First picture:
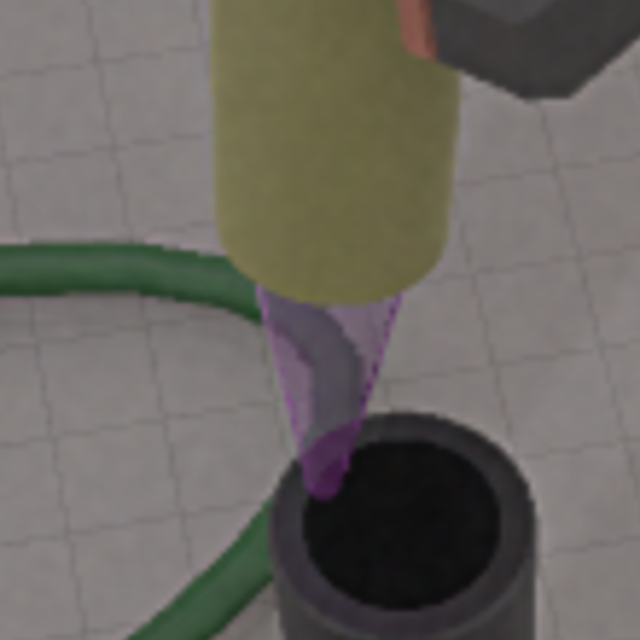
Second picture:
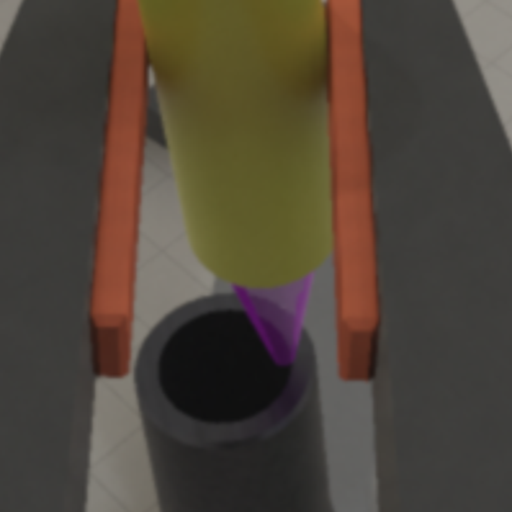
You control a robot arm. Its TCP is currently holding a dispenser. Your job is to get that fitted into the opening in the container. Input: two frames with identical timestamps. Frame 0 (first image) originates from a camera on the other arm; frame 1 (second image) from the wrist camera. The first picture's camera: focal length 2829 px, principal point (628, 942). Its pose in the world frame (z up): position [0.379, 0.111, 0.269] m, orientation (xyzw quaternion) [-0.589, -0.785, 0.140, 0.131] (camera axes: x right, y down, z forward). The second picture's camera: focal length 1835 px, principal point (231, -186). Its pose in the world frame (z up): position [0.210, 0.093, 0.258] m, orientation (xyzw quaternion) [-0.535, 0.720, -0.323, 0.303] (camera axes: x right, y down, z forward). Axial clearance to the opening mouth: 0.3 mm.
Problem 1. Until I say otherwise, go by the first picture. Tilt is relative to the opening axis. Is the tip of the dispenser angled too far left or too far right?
Too far left

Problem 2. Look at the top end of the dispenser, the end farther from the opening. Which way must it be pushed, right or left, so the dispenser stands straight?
Left

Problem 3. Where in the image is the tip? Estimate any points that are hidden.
(323, 485)

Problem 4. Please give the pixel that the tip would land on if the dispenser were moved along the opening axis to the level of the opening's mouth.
(323, 487)

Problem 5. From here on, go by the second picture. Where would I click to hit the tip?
(284, 355)

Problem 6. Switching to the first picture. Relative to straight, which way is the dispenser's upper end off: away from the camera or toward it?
Its upper end is off away from the camera.

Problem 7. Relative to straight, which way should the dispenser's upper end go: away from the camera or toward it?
Its upper end should go toward the camera.

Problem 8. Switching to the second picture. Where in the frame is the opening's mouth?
(224, 364)

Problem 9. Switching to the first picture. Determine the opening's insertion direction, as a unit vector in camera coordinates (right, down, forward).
[-0.04, 0.37, 0.93]

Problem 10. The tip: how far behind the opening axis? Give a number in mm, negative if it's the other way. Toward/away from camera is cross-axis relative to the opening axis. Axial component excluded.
2.7

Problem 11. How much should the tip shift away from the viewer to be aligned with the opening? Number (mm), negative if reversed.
-2.7

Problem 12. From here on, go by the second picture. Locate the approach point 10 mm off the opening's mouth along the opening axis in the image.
(212, 288)

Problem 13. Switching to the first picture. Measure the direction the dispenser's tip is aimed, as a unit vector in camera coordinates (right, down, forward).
[-0.12, 0.48, 0.87]

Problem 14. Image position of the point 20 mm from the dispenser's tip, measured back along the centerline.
(331, 236)

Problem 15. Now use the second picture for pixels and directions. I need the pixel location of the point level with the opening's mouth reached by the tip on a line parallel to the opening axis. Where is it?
(284, 358)

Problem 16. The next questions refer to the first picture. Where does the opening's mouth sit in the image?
(402, 523)

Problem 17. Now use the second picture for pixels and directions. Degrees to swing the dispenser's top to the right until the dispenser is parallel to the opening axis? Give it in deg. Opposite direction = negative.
1

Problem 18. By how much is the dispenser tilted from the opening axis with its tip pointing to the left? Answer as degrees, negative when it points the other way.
-1
